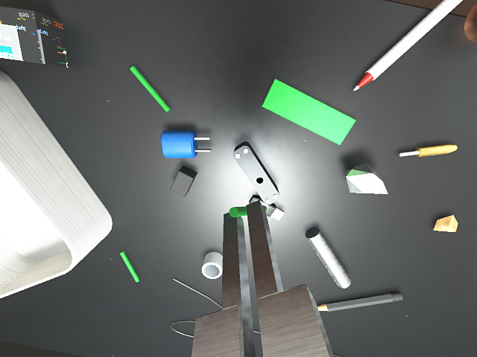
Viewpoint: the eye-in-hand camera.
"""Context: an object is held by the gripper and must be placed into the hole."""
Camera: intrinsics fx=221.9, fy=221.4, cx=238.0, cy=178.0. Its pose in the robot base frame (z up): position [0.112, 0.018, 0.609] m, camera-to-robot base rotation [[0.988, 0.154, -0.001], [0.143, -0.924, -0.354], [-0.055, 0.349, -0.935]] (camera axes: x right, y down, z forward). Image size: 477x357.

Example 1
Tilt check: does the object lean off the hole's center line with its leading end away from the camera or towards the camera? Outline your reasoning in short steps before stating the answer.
Leading end at [263, 209]
50 mm back along its center line: [233, 212]
If it were straight, that would be at [267, 252]
The difference has a component of 34.6 px towards the camera
At about 1.56 px/mm, that's 34.6 / 1.56 = 22.2 mm
Its back end leans asin(22.2 / 50) = 26° that way, so its leading end points away from the camera
=> away
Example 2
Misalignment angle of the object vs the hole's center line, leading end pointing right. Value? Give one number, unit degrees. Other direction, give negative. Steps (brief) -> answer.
Leading end at [263, 209]
50 mm back along its center line: [233, 212]
If it were straight, that would be at [267, 252]
The difference has a component of 30.0 px left
At about 1.82 px/mm, that's 30.0 / 1.82 = 16.5 mm
Its back end leans asin(16.5 / 50) = 19° that way, so its leading end points right
=> 19
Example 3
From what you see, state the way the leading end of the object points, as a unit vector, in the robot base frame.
[0.44, -0.34, -0.83]
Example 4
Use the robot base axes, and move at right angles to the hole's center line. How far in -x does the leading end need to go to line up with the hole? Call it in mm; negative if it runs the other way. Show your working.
Move right ≈ -0.5 mm, along [0.96, 0.27, 0.00]
Move away from the camera ≈ 0.4 mm, along [0.27, -0.96, 0.00]
x: -0.5 × 0.96 + 0.4 × 0.27 = -0.4 mm
=> 0.4
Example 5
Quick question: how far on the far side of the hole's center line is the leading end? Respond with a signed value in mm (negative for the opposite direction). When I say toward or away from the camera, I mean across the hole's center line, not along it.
-0.4
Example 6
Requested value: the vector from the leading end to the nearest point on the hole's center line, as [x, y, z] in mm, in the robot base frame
[-0.4, -0.6, 0.0]
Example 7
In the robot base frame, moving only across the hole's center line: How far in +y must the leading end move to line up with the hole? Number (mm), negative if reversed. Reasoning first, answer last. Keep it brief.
Move right ≈ -0.5 mm, along [0.96, 0.27, 0.00]
Move away from the camera ≈ 0.4 mm, along [0.27, -0.96, 0.00]
y: -0.5 × 0.27 + 0.4 × -0.96 = -0.5 mm
=> -0.5
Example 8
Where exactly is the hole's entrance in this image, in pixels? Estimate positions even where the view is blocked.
[259, 180]
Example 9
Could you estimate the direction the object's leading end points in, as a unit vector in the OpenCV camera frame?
[0.43, 0.09, 0.90]
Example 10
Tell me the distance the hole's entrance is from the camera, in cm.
22.6 cm
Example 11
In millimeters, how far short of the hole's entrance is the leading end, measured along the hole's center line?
Unclear at this size: probably 41 to 65 mm. A closer look would help.
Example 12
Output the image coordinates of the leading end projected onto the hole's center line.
[262, 209]
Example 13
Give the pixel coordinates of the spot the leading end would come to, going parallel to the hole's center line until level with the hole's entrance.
[260, 179]
